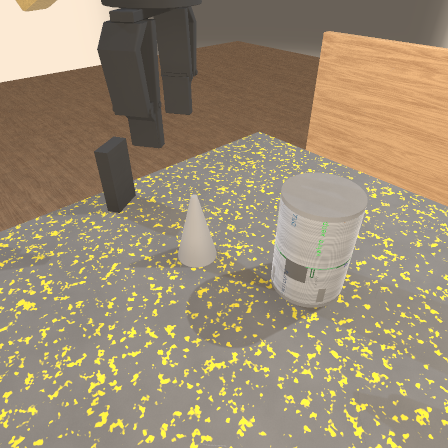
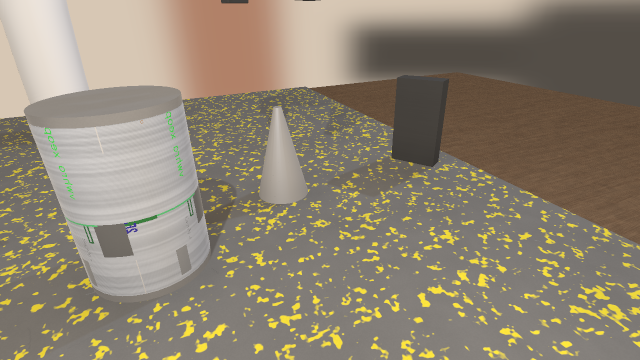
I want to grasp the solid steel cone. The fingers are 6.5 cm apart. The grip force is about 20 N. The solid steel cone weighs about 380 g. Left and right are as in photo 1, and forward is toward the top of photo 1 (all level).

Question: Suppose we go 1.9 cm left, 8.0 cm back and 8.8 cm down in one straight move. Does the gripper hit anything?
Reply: No.
